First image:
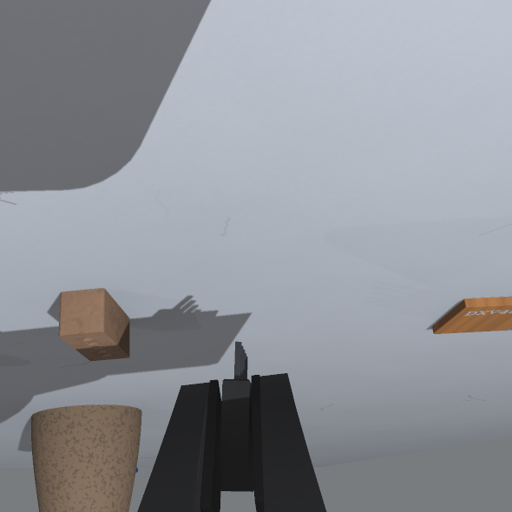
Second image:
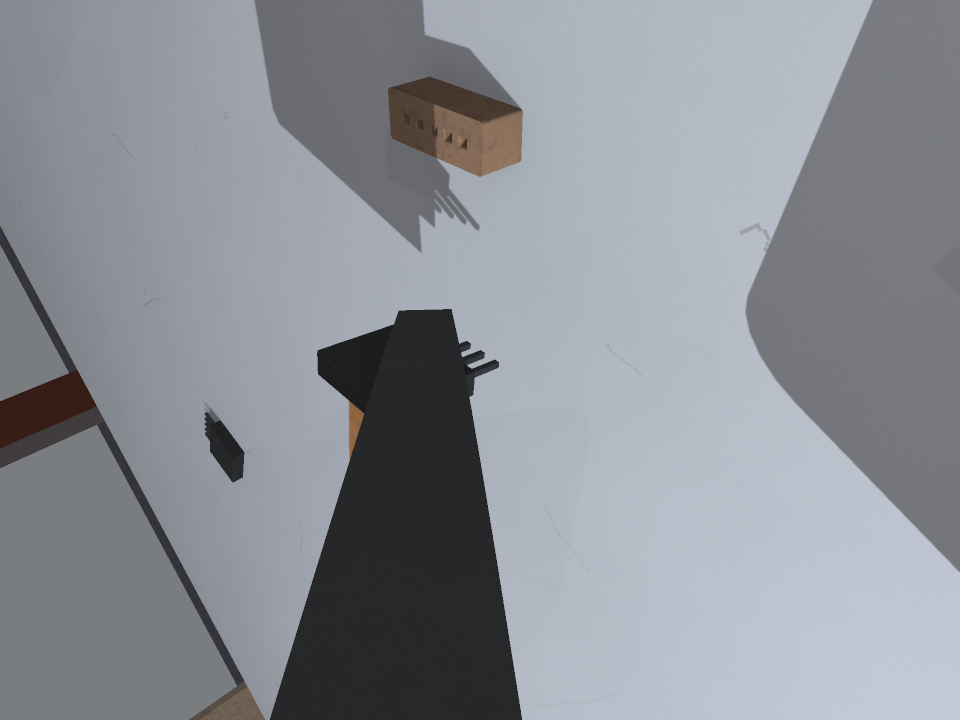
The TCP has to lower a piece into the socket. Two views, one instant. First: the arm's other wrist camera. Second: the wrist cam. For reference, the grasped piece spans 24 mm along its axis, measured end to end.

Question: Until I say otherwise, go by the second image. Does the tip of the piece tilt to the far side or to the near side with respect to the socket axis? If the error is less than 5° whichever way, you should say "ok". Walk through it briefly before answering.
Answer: Tip at (468, 344)
20 mm back along its center line: (368, 383)
If it were straight, that would be at (372, 395)
The difference has a component of 1.4 px to the near side
At about 3.02 px/mm, that's 1.4 / 3.02 = 0.5 mm
Its back end leans asin(0.5 / 20) = 1° that way, so its tip points to the far side
Final answer: ok

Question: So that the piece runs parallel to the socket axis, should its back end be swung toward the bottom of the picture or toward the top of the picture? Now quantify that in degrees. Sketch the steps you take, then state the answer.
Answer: Tip at (468, 344)
20 mm back along its center line: (368, 383)
If it were straight, that would be at (372, 395)
The difference has a component of 13.5 px toward the top of the picture
At about 6.5 px/mm, that's 13.5 / 6.5 = 2.1 mm
Its back end leans asin(2.1 / 20) = 6° that way, so its tip points toward the bottom of the picture
Final answer: Down, 6°

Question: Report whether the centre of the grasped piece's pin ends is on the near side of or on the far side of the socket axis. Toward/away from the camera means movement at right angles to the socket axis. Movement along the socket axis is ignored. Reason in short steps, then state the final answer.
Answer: The second image: tip at (468, 344), socket at (433, 130)
The first image: tip at (241, 349), socket at (96, 347)
Let g be the gap along the axis, d the offset away from the second image's camera, and s the offset downward in the second image
s ≈ 34.0 mm
In the second image it looks 5.1 mm out along the axis: 0.8 g + 0.59 d - 0.09 s = 5.1
In the first image it looks 25.4 mm across the axis (right is positive): 0.77 d + 0.64 s = 25.4
Solving: g = 6.7 mm, d = 4.7 mm
Final answer: Far side

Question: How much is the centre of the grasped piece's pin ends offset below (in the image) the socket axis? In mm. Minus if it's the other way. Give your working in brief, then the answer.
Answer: Tip at (468, 344), socket at (433, 130)
Gap along the axis ≈ 6.8 mm
Pushed straight in, it lands at (498, 329)
Its miss has a component of 207.5 px toward the bottom of the picture
Scale that way ≈ 6.1 px/mm
Offset = 207.5 / 6.1 = 34.0 mm
Final answer: 34.0
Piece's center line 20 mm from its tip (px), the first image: (238, 468)
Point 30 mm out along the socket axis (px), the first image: (93, 506)
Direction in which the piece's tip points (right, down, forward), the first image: [0.02, -0.92, 0.38]
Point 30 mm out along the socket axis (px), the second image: (270, 183)
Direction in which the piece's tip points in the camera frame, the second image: [0.75, -0.30, 0.59]
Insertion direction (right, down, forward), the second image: [0.73, -0.40, 0.55]
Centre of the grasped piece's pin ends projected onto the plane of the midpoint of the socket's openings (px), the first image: (239, 313)

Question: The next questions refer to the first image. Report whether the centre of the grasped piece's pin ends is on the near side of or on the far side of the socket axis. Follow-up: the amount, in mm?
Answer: Near side, 20.6 mm

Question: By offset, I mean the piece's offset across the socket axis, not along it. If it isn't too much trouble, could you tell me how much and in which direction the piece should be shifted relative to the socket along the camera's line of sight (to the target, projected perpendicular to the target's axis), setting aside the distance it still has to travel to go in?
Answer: 20.6 mm away from the camera
